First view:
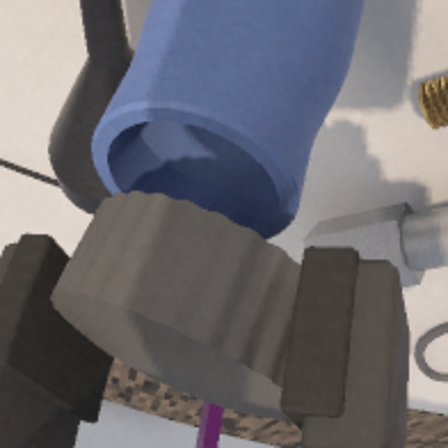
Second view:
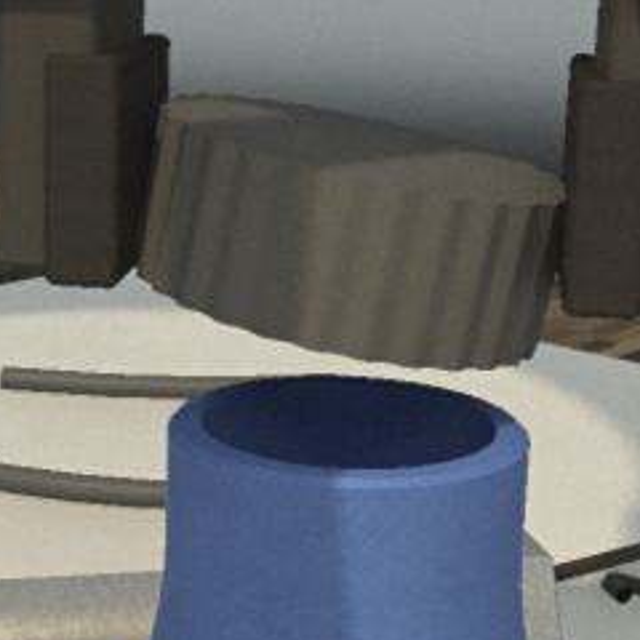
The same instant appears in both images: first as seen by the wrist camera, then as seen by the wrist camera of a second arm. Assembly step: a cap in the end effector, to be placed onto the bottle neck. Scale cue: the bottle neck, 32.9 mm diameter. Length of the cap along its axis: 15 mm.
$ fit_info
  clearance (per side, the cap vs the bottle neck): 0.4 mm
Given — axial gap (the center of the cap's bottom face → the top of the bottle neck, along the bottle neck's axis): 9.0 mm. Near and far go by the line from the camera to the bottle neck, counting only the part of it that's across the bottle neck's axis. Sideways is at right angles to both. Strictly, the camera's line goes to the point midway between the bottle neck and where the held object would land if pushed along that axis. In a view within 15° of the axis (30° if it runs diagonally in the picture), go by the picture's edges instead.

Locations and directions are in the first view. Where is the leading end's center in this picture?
[211, 274]

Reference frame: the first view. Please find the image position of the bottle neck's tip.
[190, 186]

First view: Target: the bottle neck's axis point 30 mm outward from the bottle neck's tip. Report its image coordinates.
[132, 383]

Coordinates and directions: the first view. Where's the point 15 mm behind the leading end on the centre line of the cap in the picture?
[173, 365]

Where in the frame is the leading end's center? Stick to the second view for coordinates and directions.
[335, 301]

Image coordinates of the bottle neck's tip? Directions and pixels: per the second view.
[348, 422]

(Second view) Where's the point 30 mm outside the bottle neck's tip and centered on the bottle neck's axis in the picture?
[362, 89]

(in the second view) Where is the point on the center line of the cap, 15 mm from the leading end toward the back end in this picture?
[369, 146]

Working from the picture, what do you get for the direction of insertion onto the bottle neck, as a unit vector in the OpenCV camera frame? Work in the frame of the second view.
[-0.04, 0.96, 0.27]

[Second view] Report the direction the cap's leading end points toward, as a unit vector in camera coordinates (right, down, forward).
[-0.21, 0.94, 0.28]

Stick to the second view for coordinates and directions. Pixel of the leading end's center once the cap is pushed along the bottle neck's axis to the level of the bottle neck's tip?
[331, 392]

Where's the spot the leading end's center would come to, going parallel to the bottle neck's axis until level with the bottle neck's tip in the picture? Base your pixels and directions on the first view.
[225, 224]

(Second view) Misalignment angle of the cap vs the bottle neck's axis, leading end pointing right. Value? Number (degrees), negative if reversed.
-10

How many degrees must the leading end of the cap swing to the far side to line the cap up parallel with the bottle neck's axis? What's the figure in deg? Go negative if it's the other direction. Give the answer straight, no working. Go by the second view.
0

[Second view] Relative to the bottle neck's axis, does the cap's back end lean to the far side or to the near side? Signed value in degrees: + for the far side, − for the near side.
0

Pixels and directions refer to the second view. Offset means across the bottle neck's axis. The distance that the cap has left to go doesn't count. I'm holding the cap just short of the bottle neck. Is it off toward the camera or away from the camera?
It's off away from the camera.

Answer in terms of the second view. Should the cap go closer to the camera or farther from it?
Closer

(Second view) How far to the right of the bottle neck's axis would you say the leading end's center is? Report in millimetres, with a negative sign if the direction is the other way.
-1.7
